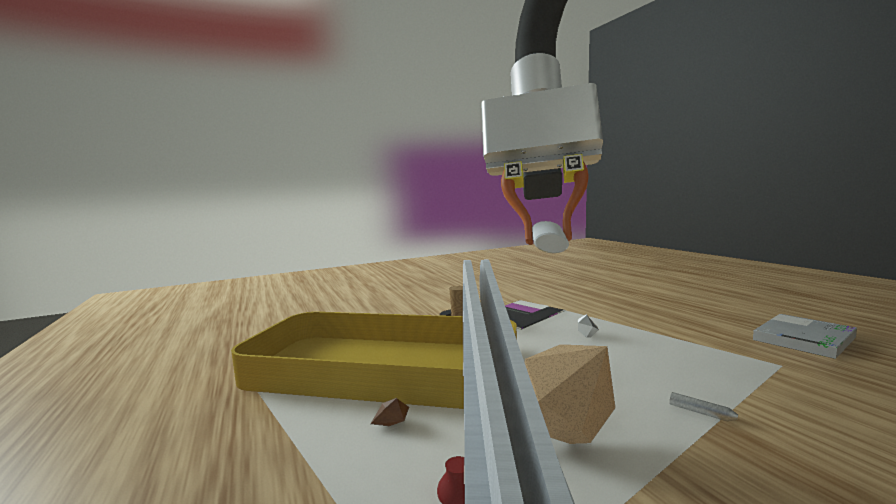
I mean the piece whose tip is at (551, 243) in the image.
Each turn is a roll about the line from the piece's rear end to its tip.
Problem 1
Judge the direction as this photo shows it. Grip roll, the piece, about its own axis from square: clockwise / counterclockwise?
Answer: clockwise
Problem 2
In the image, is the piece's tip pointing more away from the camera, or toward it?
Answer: toward
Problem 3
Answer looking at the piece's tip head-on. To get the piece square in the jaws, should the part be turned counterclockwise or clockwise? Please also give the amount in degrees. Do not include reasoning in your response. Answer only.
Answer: counterclockwise, 12.4°
